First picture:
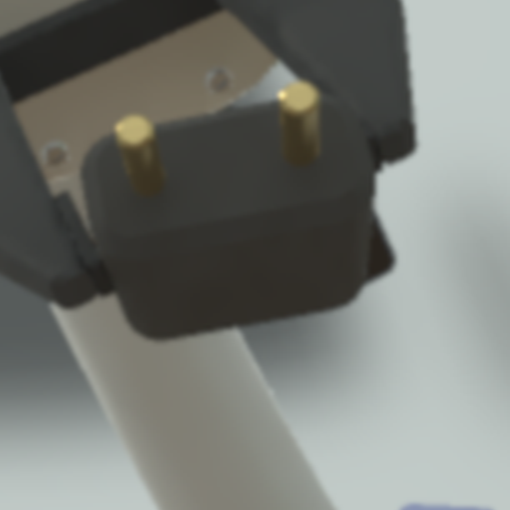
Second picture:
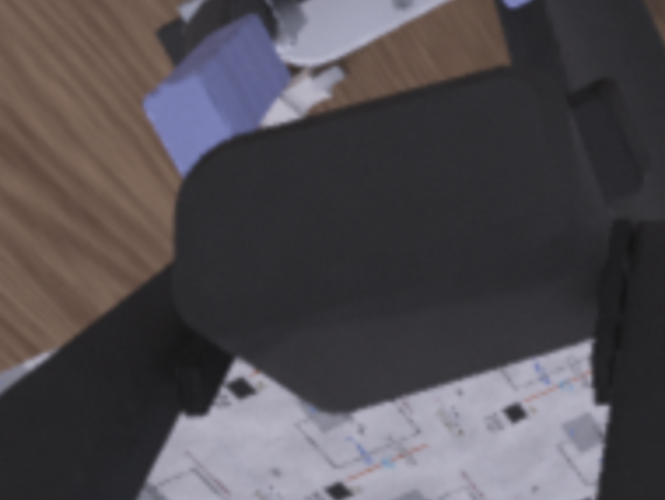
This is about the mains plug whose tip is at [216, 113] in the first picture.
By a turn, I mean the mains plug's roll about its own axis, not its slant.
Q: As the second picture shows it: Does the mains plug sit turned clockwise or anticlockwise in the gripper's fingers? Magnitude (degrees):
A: anticlockwise, 14°

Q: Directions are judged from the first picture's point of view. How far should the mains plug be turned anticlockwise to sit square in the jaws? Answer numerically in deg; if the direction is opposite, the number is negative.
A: 14

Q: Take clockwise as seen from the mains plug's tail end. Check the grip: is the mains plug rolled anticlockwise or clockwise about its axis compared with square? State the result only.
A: anticlockwise

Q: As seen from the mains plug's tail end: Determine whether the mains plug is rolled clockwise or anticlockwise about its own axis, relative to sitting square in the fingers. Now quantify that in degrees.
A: anticlockwise, 14°
